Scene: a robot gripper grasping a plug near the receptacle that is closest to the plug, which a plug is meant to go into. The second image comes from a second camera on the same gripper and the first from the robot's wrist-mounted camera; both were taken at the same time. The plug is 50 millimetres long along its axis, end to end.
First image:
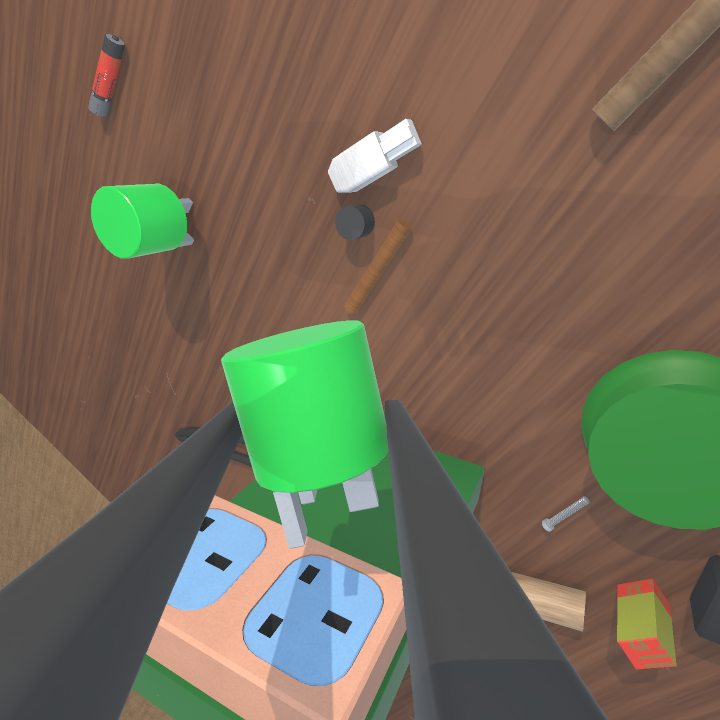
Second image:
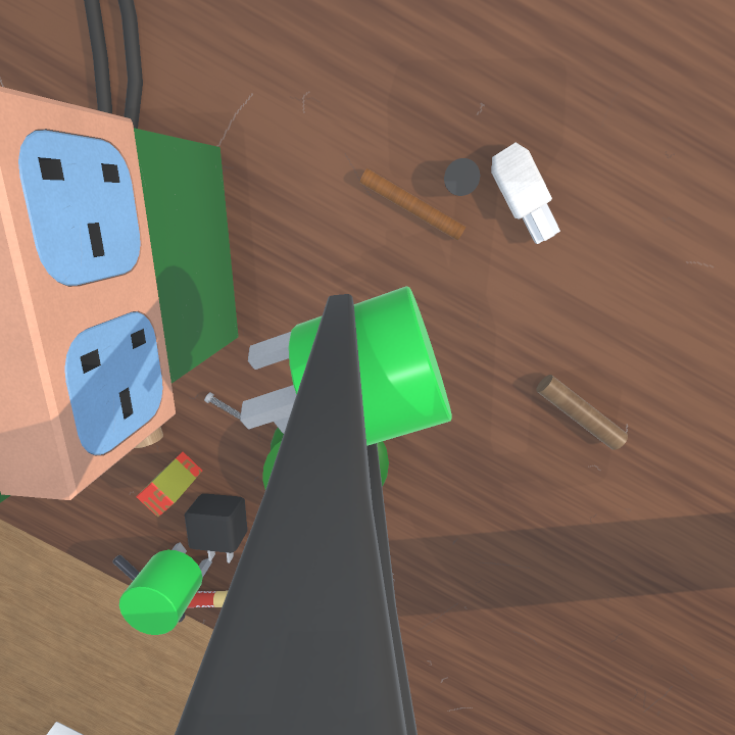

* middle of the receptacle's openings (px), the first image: (316, 611)
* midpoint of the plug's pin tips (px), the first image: (338, 511)
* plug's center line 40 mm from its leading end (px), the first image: (302, 374)
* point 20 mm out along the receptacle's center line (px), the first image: (317, 564)
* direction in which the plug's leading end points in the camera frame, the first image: [0.22, 0.96, 0.20]
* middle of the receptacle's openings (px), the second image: (122, 379)
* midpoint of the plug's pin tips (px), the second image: (264, 406)
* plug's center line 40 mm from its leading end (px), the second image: (396, 363)
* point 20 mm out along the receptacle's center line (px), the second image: (185, 383)
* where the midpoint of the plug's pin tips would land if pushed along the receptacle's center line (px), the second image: (125, 398)
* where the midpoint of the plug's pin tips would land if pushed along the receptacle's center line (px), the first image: (333, 619)
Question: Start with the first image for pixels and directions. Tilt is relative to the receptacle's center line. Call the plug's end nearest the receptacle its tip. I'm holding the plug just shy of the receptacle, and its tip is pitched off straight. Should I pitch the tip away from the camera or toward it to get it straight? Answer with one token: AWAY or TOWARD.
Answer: AWAY
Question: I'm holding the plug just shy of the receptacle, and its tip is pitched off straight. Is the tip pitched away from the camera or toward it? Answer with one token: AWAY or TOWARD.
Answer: TOWARD
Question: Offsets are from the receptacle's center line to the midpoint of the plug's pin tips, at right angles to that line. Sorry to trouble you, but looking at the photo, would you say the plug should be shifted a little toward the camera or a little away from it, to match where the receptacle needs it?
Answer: away
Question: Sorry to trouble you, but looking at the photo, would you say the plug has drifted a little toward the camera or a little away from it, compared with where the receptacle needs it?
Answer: toward
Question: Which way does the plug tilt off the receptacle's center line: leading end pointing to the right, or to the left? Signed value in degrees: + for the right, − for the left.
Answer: 15.4
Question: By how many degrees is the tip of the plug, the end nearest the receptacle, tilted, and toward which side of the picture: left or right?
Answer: 15.4° to the right
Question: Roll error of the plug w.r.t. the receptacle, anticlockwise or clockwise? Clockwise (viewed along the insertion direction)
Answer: anticlockwise
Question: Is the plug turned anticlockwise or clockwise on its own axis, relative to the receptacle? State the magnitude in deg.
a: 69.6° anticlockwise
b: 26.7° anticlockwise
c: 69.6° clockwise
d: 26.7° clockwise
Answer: b
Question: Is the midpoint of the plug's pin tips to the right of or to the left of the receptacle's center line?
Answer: right
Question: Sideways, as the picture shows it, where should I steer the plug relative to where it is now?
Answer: Further left
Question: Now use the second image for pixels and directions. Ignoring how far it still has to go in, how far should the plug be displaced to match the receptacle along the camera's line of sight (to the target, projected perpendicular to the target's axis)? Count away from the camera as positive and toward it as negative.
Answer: -3 mm
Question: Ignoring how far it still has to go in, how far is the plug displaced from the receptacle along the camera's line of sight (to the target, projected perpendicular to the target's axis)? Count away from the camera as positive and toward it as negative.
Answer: +3 mm
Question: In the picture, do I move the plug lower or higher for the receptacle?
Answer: Move it higher in the picture.
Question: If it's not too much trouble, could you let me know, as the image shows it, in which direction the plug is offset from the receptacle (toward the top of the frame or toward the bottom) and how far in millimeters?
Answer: Toward the bottom of the frame, 6 mm
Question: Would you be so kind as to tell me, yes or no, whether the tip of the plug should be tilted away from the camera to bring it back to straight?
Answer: No
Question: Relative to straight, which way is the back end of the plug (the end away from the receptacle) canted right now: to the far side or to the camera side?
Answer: Camera side
